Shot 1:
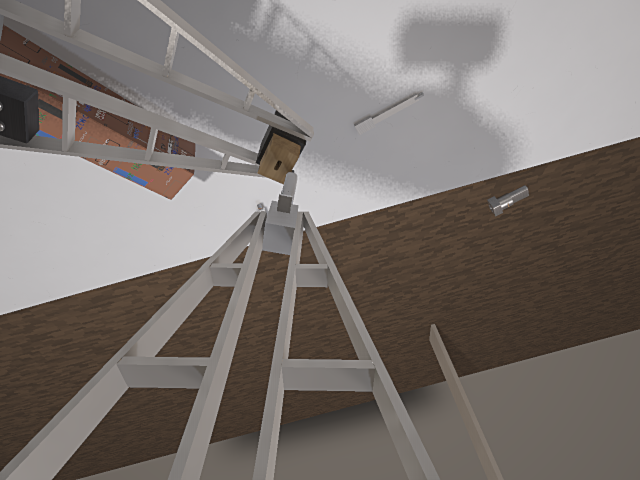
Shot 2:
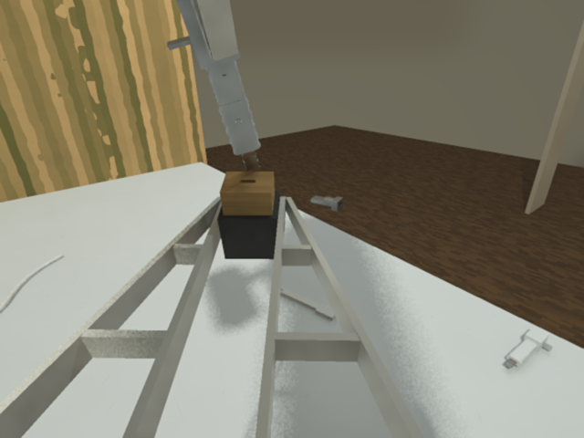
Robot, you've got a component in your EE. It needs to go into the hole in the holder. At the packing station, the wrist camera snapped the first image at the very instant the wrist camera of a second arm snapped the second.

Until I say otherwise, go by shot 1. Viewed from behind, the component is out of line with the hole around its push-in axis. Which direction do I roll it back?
Clockwise

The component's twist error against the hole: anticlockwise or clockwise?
The twist error is anticlockwise.

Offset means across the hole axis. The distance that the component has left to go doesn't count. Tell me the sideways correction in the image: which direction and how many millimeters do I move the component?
Left, 5.9 mm

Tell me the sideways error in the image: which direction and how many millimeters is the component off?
Right, 5.9 mm

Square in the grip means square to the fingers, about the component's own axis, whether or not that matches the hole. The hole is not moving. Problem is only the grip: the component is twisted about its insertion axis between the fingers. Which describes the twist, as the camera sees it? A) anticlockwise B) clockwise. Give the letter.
B

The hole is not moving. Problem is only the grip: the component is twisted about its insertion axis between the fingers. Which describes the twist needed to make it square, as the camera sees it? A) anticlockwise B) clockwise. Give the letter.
A

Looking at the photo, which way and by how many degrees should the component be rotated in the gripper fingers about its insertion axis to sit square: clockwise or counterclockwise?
counterclockwise, 11°

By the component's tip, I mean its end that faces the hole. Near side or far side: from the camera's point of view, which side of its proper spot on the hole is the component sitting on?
Far side

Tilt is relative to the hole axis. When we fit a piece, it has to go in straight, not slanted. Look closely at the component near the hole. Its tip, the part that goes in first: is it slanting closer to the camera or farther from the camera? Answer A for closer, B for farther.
B

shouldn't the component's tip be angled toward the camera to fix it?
yes

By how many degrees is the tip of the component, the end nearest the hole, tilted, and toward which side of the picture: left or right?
2° to the right

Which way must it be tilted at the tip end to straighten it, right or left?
left
